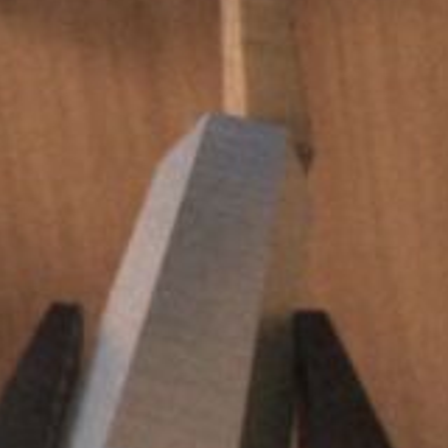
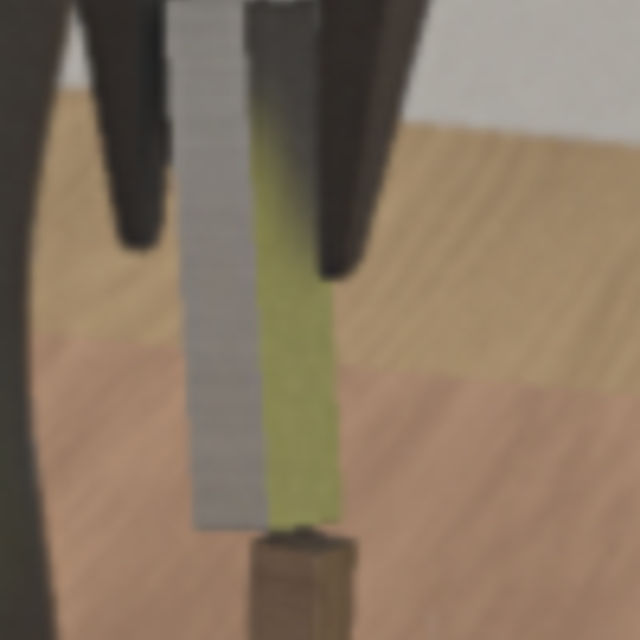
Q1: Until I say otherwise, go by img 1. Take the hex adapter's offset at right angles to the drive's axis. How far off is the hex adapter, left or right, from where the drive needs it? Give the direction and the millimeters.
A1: 3.0 mm left
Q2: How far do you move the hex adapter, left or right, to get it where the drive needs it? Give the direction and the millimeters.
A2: 3.0 mm right
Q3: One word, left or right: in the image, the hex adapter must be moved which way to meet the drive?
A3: right
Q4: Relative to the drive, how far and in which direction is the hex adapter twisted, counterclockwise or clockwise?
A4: It's twisted 4° counterclockwise.
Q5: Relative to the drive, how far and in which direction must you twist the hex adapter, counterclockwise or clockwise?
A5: Twist it 4° clockwise.
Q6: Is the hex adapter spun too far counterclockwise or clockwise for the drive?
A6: Counterclockwise
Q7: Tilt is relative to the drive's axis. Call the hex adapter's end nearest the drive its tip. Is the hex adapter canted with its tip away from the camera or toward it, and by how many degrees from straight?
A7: Tip away from the camera, 6°
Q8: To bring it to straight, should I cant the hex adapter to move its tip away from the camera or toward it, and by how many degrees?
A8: Tip toward the camera, 6°
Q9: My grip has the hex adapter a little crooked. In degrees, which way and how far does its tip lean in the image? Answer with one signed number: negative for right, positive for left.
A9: -7°
